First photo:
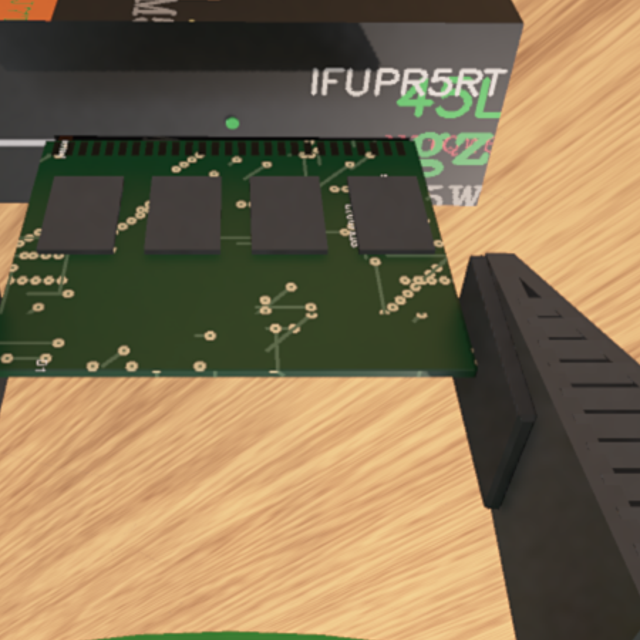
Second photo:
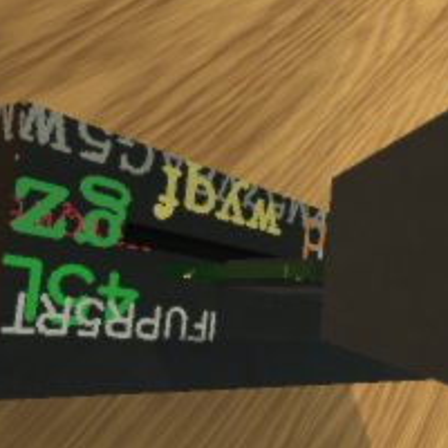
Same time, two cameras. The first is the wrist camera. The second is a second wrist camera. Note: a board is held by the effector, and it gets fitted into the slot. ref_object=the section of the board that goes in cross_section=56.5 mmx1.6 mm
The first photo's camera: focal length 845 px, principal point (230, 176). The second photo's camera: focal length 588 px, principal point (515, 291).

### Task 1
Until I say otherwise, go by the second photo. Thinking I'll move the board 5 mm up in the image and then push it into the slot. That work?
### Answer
Yes. It's already straight, so go ahead.
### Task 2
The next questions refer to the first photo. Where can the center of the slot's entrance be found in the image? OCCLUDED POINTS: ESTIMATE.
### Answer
(232, 144)
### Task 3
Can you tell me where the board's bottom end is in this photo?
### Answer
(230, 143)
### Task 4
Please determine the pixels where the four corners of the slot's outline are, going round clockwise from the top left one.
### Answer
(53, 135), (410, 137), (407, 153), (56, 150)
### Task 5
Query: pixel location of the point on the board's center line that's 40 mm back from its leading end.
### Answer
(230, 351)
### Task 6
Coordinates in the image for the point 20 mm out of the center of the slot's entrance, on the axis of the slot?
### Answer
(232, 227)
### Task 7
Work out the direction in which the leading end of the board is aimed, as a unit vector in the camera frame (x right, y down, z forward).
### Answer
[0.00, -0.64, 0.77]
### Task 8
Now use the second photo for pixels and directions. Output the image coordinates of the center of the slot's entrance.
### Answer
(276, 264)
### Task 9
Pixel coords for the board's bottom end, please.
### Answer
(304, 293)
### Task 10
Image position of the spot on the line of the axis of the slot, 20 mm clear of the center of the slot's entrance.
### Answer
(366, 263)
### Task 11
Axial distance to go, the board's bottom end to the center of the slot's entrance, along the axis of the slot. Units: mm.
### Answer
7 mm
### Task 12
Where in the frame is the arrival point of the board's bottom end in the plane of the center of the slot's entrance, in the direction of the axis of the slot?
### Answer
(274, 293)
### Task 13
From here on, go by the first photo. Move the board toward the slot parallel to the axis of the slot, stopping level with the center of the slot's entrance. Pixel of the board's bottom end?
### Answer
(230, 118)
